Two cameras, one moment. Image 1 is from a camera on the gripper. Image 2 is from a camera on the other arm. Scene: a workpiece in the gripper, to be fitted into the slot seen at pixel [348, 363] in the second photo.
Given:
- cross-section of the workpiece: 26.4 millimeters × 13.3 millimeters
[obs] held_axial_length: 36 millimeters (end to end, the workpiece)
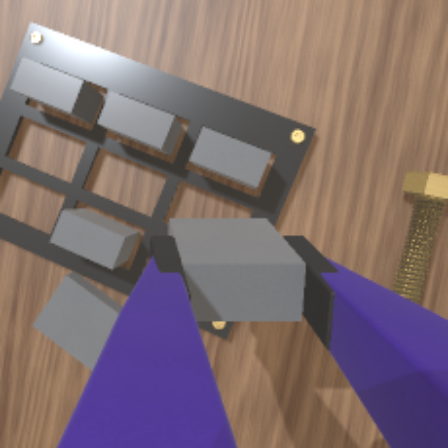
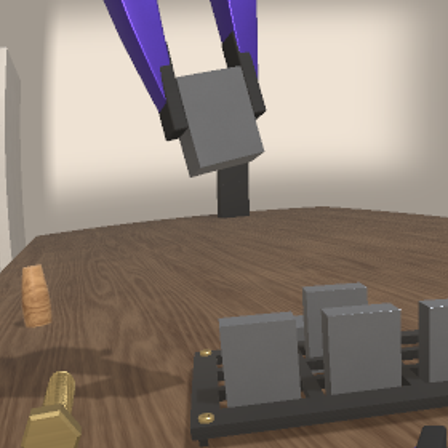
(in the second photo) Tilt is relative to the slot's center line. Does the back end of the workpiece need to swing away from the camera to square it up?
No
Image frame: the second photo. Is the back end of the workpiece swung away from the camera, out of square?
Yes
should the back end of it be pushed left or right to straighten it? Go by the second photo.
right
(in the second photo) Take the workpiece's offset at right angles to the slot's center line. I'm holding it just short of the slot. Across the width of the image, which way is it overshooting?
To the left.
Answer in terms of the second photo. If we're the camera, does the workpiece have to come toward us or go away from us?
away from us
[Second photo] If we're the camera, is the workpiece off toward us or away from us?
toward us
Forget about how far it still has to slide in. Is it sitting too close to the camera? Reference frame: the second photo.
Yes
